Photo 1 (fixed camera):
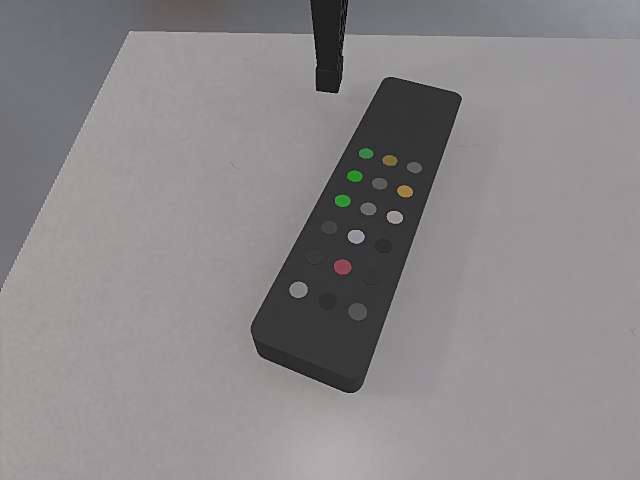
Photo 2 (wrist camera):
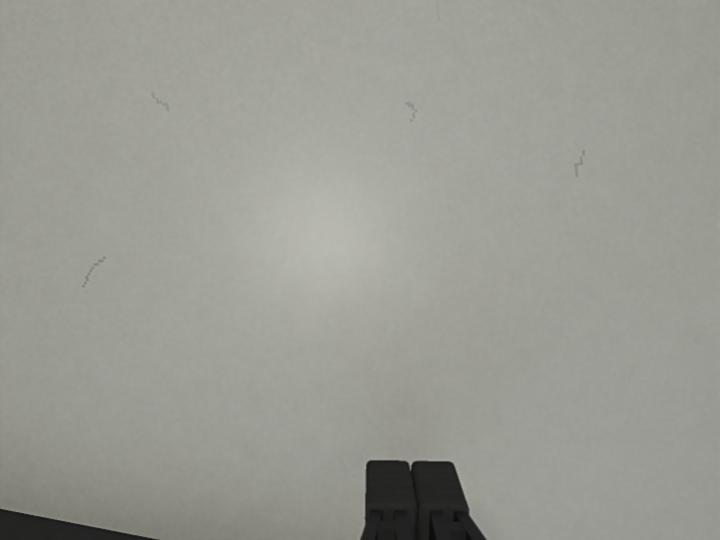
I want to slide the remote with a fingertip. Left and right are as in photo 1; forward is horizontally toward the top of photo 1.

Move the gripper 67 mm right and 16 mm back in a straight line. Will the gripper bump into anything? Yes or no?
Yes
